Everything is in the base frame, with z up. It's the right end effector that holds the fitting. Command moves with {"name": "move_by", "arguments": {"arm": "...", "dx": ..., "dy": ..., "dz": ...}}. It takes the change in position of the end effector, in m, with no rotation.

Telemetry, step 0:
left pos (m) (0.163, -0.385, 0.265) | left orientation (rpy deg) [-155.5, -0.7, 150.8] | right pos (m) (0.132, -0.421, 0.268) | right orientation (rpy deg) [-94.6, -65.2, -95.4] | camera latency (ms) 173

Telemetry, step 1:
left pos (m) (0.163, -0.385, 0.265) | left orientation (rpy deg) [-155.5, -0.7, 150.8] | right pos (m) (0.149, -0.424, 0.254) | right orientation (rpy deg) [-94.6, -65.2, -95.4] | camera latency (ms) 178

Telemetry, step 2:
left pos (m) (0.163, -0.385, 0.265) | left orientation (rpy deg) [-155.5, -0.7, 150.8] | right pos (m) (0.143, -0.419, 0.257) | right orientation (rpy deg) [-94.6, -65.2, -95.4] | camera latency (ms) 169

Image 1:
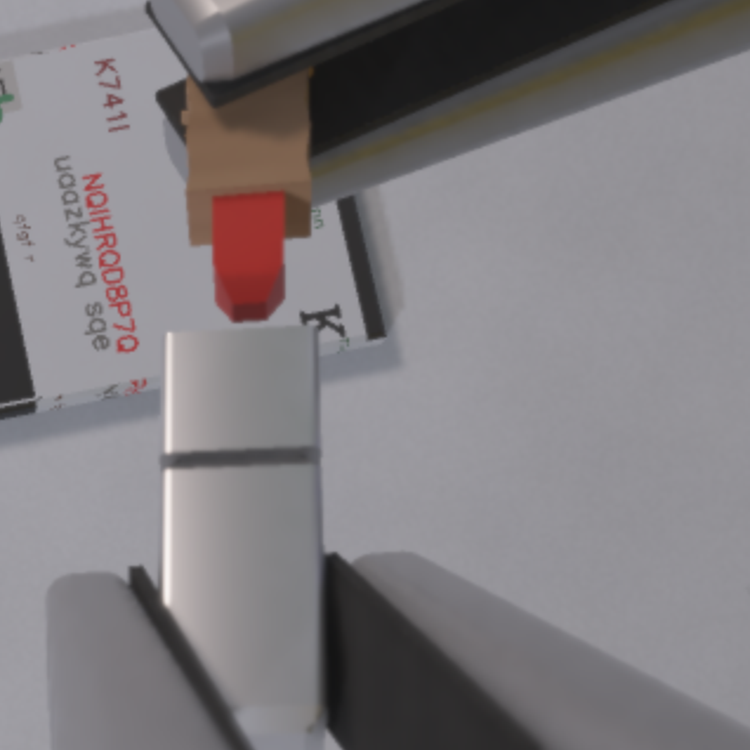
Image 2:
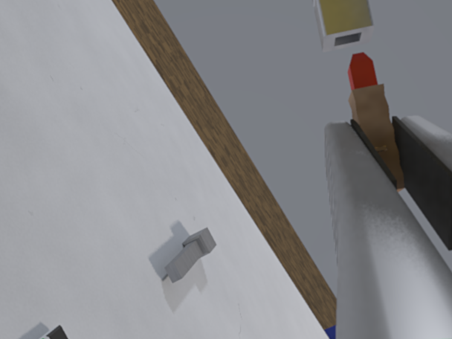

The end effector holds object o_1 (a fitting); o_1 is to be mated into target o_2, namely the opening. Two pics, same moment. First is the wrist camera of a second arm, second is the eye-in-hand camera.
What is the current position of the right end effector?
(0.143, -0.419, 0.257)

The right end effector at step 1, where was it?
(0.149, -0.424, 0.254)
